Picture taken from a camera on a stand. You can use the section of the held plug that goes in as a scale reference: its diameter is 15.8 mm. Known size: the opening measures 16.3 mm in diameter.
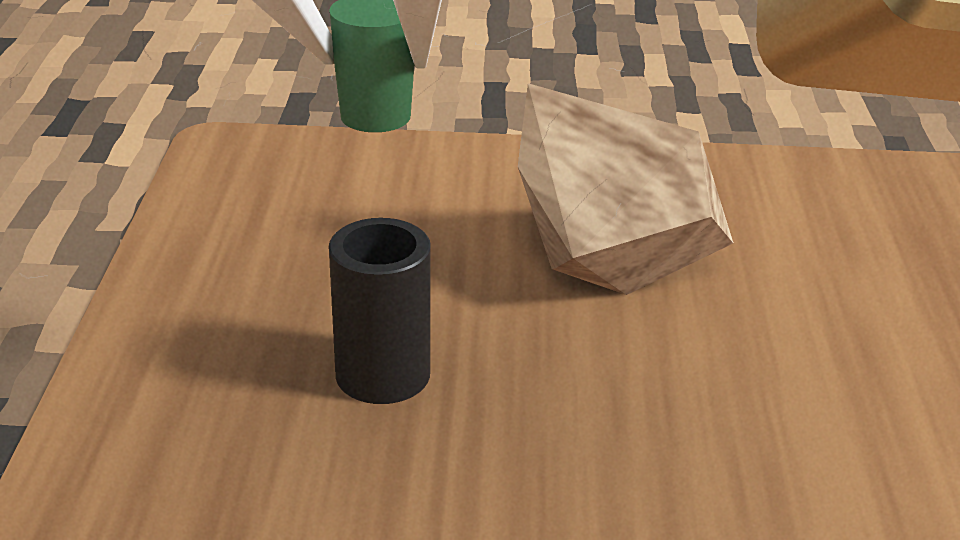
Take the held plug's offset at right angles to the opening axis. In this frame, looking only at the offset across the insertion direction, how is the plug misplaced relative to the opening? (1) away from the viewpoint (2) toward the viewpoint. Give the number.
2
